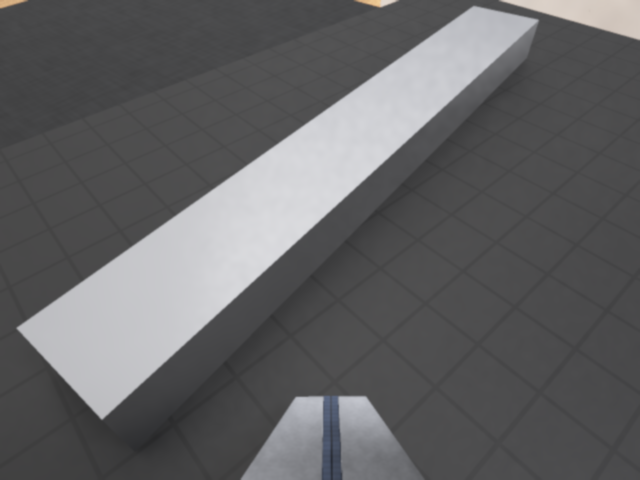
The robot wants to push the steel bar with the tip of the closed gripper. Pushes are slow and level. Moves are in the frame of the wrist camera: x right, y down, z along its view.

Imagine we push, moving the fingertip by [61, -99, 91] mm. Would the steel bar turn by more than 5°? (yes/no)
no
